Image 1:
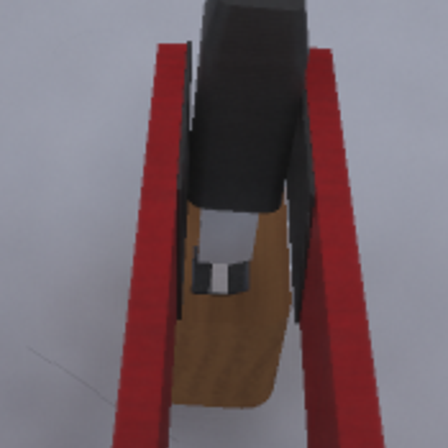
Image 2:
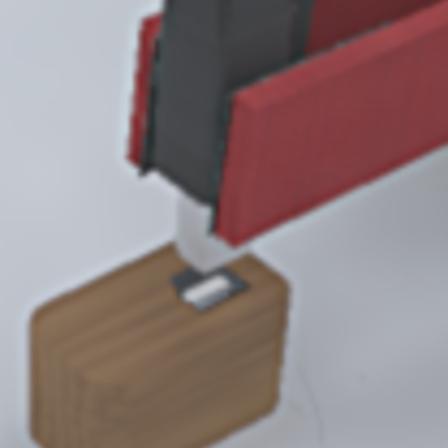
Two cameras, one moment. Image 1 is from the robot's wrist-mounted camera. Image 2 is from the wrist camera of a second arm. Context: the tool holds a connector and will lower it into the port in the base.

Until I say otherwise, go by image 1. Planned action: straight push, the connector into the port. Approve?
Yes. It's lined up and straight, so push it straight in.
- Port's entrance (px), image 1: (220,271)
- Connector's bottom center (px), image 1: (224,243)
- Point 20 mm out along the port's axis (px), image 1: (235,167)
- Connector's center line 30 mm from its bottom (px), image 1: (249,69)
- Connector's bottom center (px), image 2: (209,249)
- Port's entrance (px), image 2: (206,284)
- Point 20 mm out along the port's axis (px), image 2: (216,157)
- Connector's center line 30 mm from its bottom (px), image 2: (224,49)
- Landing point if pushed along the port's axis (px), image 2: (206,283)
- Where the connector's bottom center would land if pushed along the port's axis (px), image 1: (221,271)
